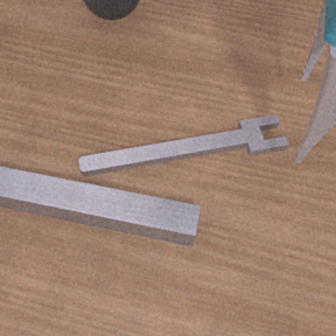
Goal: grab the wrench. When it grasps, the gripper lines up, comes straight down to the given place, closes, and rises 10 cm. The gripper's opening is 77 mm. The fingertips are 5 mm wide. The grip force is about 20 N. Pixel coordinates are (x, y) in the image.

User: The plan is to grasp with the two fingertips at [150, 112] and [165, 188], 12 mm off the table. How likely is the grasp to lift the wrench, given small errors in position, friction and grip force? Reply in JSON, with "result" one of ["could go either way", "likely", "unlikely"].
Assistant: {"result": "unlikely"}
